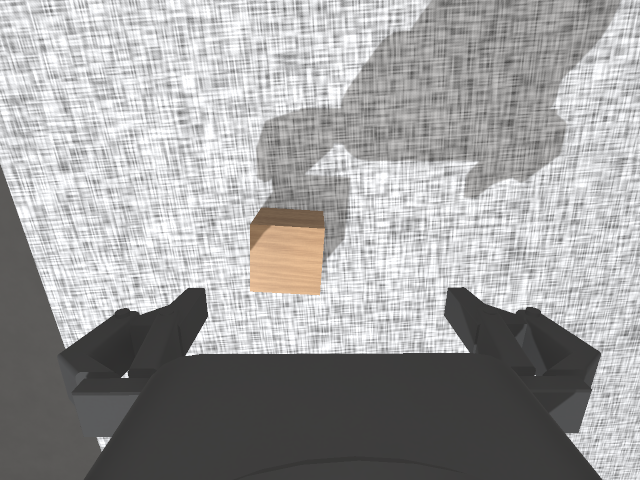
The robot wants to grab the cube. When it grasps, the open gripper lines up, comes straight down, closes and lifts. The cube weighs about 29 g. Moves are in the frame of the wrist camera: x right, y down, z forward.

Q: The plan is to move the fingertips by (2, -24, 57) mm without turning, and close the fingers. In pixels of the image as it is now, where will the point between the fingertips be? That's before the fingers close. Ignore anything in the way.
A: (328, 243)

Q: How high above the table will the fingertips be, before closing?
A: 7 mm

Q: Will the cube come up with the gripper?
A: Yes.

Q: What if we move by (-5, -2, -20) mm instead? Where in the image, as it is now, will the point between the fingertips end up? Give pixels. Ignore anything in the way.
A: (313, 306)

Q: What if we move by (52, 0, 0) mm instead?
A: (452, 302)
